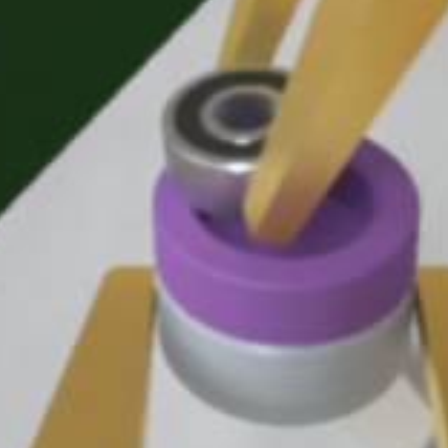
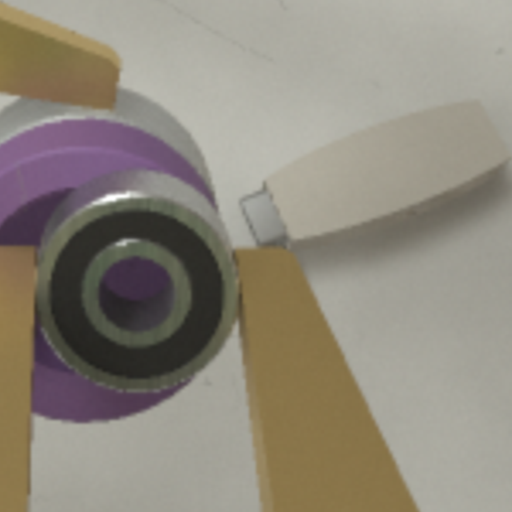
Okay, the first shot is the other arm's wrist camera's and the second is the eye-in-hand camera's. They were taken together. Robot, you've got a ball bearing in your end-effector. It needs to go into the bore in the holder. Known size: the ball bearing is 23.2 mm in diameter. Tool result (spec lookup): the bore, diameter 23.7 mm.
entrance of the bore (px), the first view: (285,192)
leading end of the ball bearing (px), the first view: (250,160)
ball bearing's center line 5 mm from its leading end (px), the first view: (247,131)
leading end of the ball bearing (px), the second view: (135,264)
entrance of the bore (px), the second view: (84,288)
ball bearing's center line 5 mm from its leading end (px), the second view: (136,282)
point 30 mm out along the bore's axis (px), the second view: (86,443)
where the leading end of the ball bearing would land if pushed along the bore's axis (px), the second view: (135,259)
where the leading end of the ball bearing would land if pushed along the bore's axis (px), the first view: (250,167)
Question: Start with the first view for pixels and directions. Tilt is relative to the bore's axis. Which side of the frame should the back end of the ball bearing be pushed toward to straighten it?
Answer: Right
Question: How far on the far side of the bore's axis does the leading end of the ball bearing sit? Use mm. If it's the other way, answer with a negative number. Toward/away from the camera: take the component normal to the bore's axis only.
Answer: 5.3
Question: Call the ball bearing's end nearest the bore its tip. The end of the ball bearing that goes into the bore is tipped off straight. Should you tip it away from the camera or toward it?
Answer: toward
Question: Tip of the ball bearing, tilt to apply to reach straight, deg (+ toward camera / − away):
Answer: 3°
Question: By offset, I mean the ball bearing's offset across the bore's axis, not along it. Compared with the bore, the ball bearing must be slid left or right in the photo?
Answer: Right
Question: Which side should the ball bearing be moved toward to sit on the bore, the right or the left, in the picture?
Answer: right
